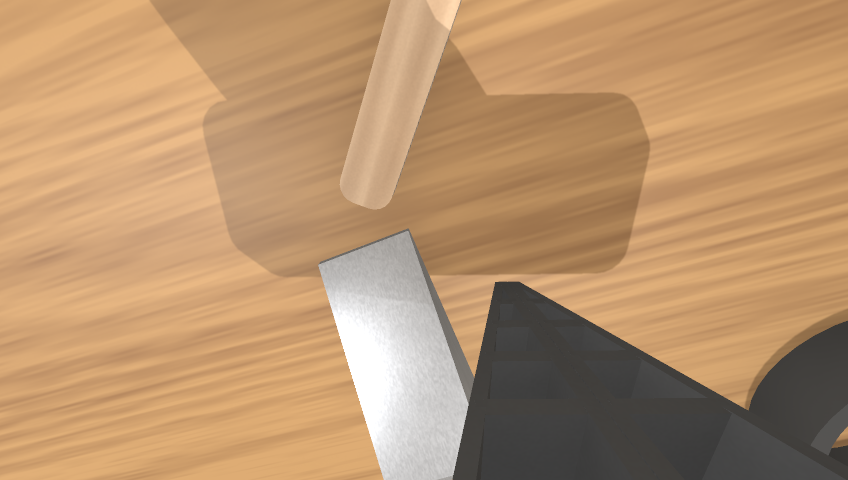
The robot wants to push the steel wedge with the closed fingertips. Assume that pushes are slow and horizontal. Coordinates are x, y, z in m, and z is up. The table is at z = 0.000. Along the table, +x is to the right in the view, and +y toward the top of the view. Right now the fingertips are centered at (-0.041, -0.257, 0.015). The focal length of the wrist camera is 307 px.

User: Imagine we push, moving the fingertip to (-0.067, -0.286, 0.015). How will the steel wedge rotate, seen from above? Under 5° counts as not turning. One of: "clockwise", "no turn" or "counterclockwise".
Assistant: no turn

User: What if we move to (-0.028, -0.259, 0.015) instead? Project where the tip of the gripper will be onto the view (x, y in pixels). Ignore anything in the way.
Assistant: (542, 297)
